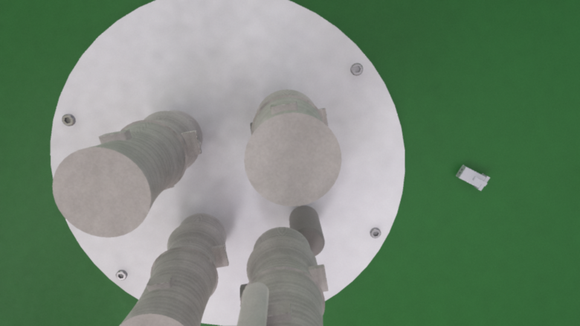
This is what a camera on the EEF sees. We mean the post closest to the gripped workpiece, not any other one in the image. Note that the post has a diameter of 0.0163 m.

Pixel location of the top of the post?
(308, 243)
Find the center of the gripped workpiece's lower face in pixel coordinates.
(281, 253)
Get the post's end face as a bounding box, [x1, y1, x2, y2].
[293, 230, 322, 257]
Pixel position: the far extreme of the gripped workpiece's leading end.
(284, 280)
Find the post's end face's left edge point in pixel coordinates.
(293, 245)
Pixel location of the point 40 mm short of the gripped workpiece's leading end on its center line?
(282, 304)
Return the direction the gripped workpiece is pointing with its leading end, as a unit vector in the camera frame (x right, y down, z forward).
[-0.02, -0.21, 0.98]
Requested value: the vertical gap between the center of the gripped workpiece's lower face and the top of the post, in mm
5.2 mm
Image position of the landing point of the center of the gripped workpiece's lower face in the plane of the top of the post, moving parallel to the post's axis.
(281, 248)
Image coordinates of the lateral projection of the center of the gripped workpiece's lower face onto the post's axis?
(308, 249)
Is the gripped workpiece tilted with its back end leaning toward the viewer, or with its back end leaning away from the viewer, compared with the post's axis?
toward
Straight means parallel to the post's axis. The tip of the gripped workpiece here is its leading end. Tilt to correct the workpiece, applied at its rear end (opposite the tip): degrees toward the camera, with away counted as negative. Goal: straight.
-4°
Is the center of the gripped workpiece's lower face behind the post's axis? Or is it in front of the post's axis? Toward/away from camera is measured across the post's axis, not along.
behind
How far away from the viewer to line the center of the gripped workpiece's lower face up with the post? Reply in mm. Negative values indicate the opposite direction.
-1.1
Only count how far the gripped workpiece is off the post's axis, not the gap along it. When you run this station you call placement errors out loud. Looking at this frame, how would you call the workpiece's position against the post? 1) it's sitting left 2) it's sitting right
1
